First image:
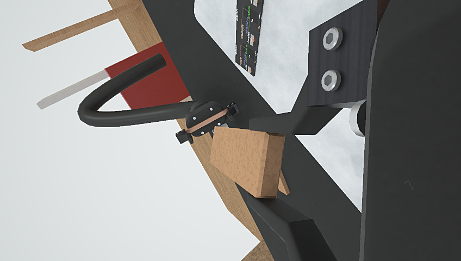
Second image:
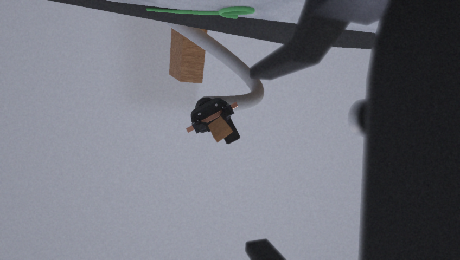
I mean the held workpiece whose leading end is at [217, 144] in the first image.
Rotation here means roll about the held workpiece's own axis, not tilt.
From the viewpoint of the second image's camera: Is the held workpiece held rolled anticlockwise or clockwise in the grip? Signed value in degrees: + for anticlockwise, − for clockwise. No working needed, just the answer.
+7.0
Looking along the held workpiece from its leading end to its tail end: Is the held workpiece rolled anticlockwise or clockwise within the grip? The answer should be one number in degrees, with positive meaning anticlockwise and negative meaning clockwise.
+7.0
